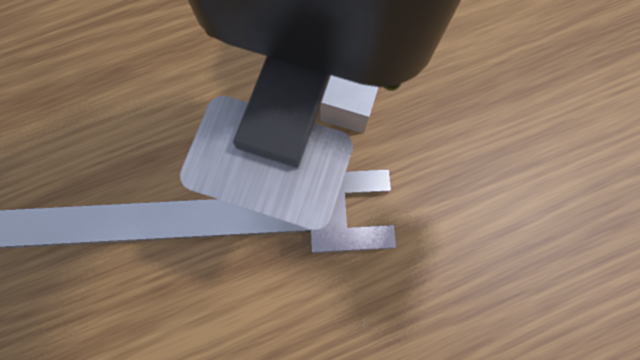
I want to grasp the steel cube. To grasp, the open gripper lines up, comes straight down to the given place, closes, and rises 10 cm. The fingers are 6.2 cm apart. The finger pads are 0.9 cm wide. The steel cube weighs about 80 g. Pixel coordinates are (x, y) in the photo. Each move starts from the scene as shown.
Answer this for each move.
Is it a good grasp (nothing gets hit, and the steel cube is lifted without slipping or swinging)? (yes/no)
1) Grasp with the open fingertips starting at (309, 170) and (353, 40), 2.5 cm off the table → no
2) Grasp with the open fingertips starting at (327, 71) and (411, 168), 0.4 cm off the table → yes
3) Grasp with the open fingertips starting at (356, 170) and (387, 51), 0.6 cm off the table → no
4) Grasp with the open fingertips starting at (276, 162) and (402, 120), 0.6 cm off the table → no
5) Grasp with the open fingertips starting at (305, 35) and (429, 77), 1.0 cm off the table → no
